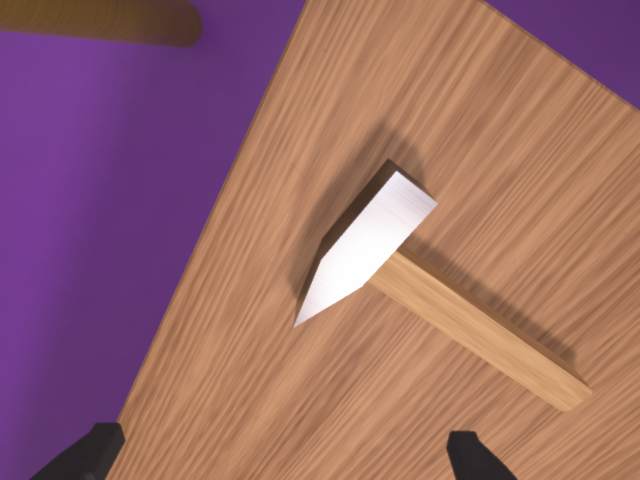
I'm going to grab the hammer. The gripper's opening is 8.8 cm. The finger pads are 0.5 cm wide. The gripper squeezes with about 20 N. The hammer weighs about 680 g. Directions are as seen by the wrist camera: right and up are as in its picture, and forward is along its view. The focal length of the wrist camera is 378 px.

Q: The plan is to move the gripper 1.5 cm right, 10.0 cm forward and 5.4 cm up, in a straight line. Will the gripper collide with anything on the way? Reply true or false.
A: false

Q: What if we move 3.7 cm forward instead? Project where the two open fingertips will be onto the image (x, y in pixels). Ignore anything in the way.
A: (176, 380) and (413, 385)

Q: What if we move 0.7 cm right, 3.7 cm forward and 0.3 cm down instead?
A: (193, 388) and (432, 393)
